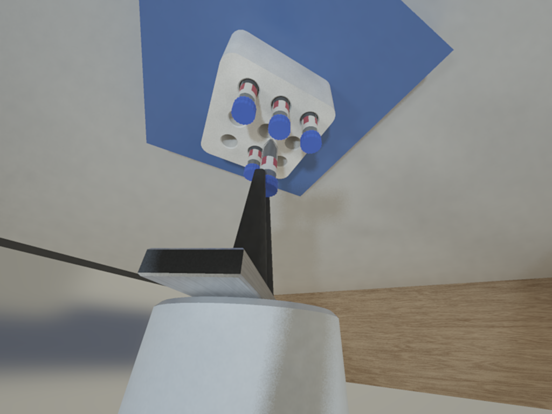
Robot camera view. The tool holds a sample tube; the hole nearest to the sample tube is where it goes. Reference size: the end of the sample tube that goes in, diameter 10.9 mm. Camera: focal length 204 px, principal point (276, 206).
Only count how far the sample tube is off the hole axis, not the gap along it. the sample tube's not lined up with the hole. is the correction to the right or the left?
to the left
